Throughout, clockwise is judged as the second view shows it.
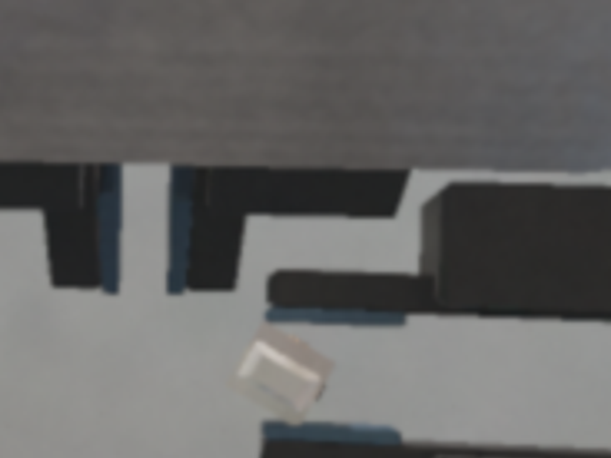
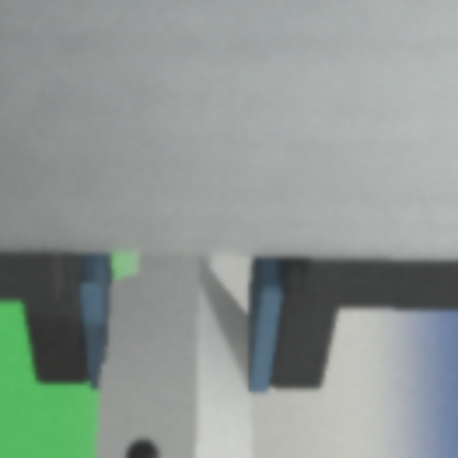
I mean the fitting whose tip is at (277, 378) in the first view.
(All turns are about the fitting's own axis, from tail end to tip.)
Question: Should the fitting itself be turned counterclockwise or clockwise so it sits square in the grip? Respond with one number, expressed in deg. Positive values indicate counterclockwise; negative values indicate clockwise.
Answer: -28
